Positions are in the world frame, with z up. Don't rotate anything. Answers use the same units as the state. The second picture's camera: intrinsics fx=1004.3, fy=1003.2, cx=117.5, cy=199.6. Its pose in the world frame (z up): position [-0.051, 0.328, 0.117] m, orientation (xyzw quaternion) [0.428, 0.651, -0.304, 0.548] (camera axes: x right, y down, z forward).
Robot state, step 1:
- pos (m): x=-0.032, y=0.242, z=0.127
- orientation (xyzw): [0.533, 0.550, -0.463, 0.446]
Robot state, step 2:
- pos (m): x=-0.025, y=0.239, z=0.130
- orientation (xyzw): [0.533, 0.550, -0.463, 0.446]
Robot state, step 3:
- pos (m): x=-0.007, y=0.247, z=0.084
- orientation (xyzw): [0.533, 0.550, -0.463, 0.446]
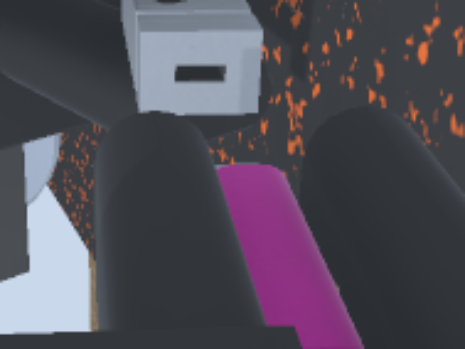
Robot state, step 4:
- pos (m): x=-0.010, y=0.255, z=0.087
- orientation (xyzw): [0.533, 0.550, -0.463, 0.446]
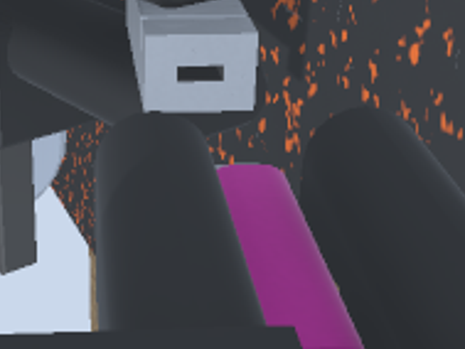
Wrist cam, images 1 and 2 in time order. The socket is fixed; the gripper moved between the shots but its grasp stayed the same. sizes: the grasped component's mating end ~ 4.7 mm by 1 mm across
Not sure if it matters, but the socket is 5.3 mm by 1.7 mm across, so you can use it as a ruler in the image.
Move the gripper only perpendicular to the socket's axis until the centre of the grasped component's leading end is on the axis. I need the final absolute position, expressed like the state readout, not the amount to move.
x=-0.010, y=0.255, z=0.087
